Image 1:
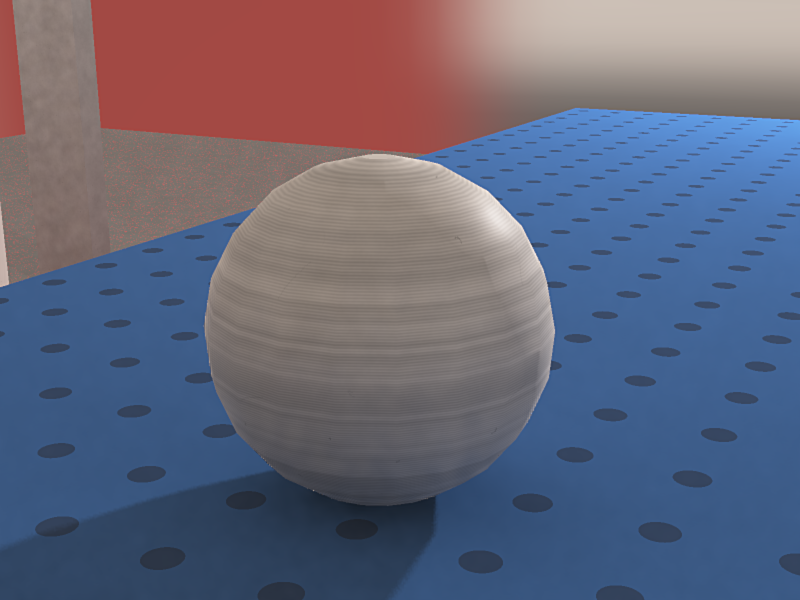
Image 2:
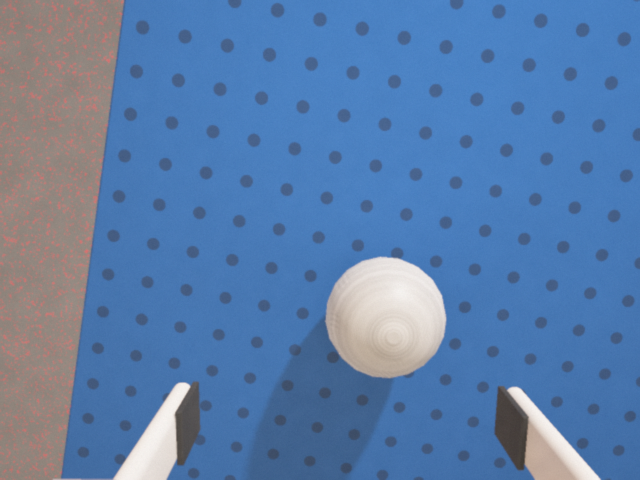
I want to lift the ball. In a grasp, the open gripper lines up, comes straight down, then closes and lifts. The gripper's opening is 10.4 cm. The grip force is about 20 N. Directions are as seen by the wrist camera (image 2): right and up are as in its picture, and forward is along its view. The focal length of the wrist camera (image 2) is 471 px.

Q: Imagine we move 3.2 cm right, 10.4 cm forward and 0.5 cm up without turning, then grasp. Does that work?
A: No

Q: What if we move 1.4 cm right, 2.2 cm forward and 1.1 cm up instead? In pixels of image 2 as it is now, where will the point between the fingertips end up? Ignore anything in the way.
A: (379, 361)

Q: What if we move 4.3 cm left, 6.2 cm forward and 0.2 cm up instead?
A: (251, 357)

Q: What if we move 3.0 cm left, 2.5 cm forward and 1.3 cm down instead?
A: (269, 417)
